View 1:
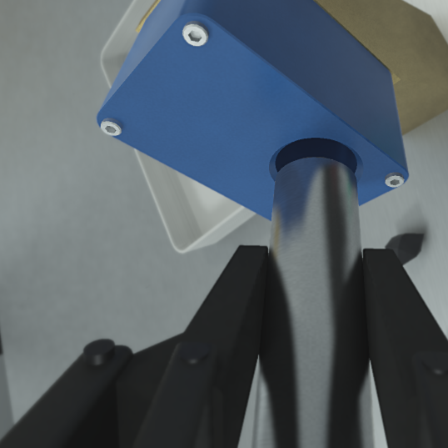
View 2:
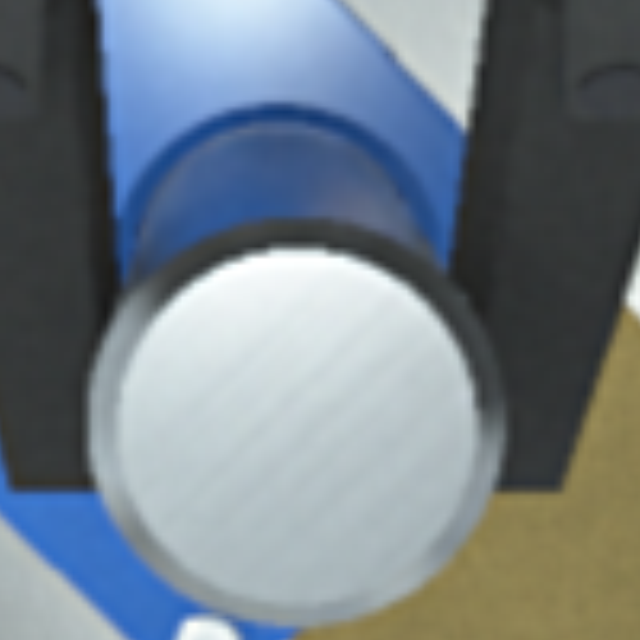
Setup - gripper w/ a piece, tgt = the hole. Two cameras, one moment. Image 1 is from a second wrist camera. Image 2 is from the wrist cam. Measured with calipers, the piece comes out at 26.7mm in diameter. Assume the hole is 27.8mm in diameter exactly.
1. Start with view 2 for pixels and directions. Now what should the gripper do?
Shift the piece 0.5 mm toward the bottom of the picture. Then guide it straight in.
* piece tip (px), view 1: [315, 179]
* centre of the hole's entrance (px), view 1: [315, 170]
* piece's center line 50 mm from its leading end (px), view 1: [314, 337]
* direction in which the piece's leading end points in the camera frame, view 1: [0.05, -0.74, 0.67]
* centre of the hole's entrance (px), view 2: [277, 273]
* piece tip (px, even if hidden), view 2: [278, 273]
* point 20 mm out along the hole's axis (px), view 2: [280, 303]
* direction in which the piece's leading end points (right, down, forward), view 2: [0.00, -0.25, 0.97]
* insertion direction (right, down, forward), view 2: [0.00, -0.25, 0.97]
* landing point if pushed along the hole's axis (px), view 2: [277, 268]
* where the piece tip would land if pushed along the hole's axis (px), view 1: [315, 169]
